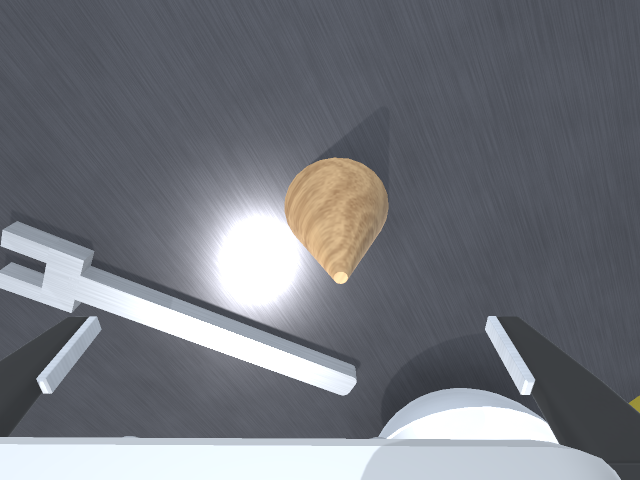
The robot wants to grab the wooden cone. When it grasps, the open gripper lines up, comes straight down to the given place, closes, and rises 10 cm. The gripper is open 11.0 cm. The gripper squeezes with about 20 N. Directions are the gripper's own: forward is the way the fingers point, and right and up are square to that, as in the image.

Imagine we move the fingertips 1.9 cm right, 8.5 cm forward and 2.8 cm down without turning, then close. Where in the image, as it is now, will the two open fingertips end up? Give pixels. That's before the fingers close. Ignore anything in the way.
(236, 258) and (450, 257)

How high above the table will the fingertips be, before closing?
7.0 cm

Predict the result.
It's held firmly, and lifts cleanly.
